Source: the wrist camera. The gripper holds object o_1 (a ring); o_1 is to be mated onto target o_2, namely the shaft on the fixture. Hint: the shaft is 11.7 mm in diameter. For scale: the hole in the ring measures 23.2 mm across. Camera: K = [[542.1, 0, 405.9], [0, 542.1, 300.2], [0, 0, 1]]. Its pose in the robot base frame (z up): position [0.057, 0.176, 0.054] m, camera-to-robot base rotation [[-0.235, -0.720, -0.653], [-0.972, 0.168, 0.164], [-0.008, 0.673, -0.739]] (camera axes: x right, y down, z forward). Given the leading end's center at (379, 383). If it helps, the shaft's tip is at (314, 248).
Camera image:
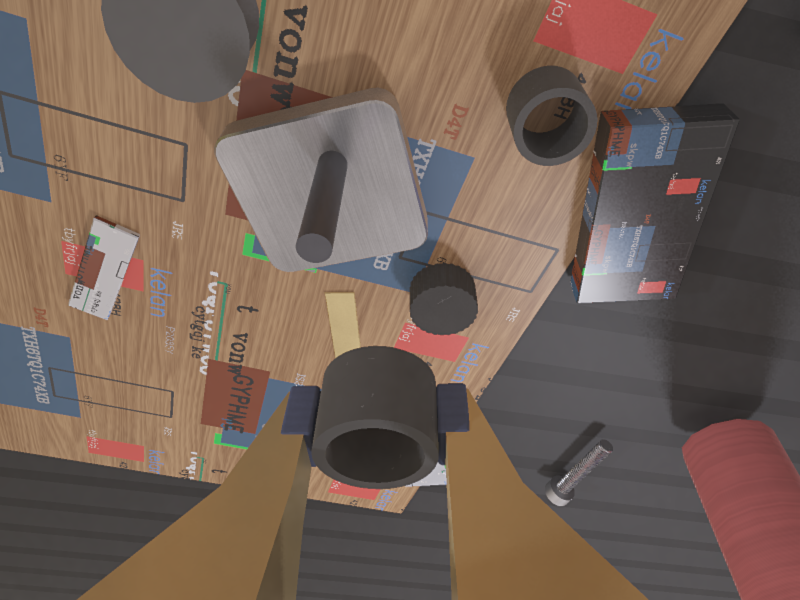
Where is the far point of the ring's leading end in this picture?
(372, 416)

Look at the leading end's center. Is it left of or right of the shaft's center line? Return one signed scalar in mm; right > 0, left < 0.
24

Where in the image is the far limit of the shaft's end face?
(312, 262)

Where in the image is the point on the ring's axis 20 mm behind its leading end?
(375, 449)

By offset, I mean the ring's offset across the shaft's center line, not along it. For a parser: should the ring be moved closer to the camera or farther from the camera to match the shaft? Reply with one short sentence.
It should be moved closer to the camera.

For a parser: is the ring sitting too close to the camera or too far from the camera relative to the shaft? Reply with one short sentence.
It is too far from the camera.

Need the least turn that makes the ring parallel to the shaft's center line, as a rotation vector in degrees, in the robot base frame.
[0, 0, 0]

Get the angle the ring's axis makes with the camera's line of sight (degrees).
51 degrees

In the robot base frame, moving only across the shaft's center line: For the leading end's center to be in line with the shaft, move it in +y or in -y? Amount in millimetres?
+y, 21 mm

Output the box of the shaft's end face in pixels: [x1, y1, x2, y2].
[295, 233, 332, 262]

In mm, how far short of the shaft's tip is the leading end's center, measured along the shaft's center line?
49 mm

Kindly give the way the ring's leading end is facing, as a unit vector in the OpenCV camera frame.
[0.01, -0.67, 0.74]

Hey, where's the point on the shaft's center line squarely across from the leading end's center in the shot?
(288, 363)

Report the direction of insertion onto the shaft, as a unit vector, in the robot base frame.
[0.00, 0.00, -1.00]

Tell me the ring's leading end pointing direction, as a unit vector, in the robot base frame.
[0.00, 0.00, -1.00]
